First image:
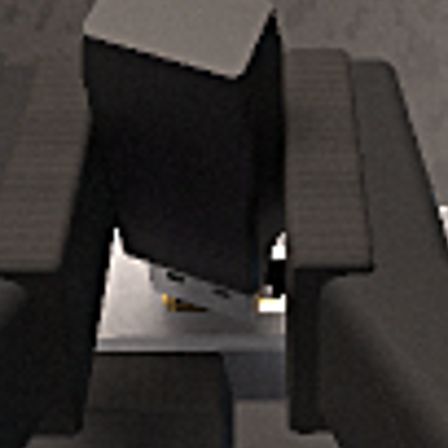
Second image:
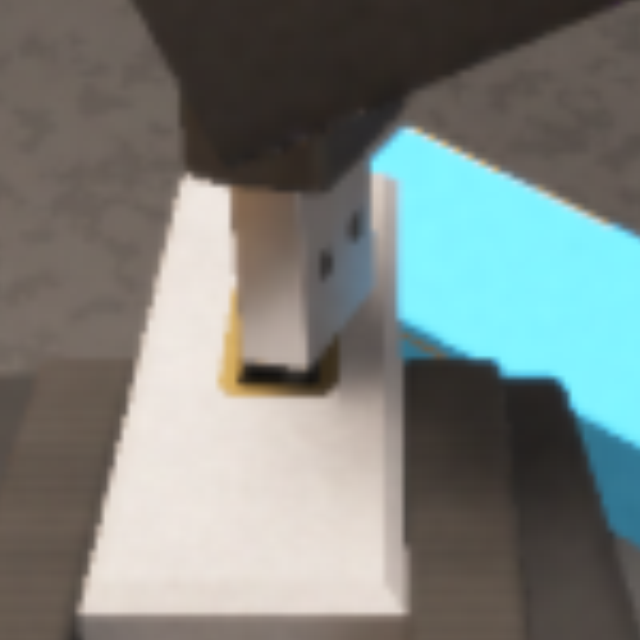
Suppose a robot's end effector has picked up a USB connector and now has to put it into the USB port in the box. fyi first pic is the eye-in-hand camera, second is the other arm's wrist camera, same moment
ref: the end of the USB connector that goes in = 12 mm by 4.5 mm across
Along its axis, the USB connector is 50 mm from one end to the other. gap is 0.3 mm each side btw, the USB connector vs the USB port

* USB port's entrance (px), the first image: [229, 280]
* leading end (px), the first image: [209, 289]
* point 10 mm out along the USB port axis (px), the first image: [220, 242]
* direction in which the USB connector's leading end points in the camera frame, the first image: [0.01, 0.61, 0.79]
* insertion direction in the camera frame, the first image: [0.06, 0.58, 0.81]
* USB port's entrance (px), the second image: [282, 335]
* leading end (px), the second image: [311, 323]
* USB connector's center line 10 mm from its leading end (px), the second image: [302, 176]
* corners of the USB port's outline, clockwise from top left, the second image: [250, 287], [324, 287], [318, 387], [236, 387]
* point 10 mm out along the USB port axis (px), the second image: [278, 195]
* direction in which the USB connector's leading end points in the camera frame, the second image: [0.03, 0.91, 0.42]
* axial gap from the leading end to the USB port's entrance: 2 mm
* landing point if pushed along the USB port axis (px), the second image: [311, 351]
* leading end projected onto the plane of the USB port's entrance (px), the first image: [211, 296]
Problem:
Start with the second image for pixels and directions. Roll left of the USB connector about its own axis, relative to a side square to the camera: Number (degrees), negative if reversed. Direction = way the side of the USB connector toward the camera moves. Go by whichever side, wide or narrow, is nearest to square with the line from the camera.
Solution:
22.8
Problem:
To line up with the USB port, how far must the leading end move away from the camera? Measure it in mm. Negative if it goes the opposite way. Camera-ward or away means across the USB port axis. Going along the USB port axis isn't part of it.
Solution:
2
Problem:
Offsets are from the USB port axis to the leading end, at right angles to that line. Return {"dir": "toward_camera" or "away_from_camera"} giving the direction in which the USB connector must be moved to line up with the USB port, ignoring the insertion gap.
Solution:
{"dir": "away_from_camera"}
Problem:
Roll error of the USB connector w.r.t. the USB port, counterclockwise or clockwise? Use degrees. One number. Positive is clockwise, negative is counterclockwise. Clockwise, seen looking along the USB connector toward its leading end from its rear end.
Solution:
19.1
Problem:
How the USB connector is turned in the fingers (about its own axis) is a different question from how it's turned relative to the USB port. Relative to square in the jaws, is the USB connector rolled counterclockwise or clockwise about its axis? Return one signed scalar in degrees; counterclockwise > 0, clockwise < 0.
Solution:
-20.1
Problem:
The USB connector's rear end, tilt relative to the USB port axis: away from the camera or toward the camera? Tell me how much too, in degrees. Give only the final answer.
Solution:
away, 3.1°
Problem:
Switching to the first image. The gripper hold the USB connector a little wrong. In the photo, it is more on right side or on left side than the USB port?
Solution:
Left side
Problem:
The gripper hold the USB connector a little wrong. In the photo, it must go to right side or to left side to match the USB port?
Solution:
Right side
